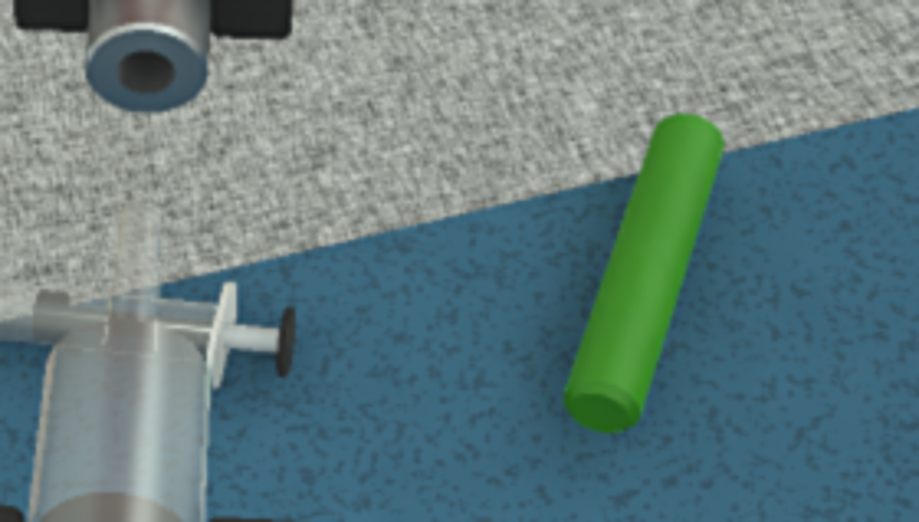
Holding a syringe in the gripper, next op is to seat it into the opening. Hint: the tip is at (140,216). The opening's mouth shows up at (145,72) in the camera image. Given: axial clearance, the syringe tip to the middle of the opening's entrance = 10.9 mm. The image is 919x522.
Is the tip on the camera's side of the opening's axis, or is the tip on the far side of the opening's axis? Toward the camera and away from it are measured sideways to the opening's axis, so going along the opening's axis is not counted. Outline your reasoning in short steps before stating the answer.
Tip at (140,216), opening at (145,72)
Gap along the axis ≈ 10.9 mm
Pushed straight in, it lands at (147,129)
Its miss has a component of 56.5 px away from the camera
Scale that way ≈ 7.89 px/mm
Offset = 56.5 / 7.89 = 7.2 mm
So: Far side
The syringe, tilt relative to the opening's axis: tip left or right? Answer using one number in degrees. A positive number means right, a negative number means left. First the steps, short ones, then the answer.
Tip at (140,216)
30 mm back along its center line: (120,461)
If it were straight, that would be at (121,492)
The difference has a component of 2.8 px left
At about 12.52 px/mm, that's 2.8 / 12.52 = 0.2 mm
Its back end leans asin(0.2 / 30) = 0° that way
So: 0
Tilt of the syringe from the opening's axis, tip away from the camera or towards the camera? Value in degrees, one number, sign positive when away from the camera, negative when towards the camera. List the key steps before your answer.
Tip at (140,216)
30 mm back along its center line: (120,461)
If it were straight, that would be at (121,492)
The difference has a component of 28.8 px towards the camera
At about 7.23 px/mm, that's 28.8 / 7.23 = 4.0 mm
Its back end leans asin(4.0 / 30) = 8° that way, so its tip points away from the camera
So: 8
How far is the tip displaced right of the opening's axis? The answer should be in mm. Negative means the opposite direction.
0.5
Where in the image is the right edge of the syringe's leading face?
(161,218)
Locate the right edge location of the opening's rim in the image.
(175,74)
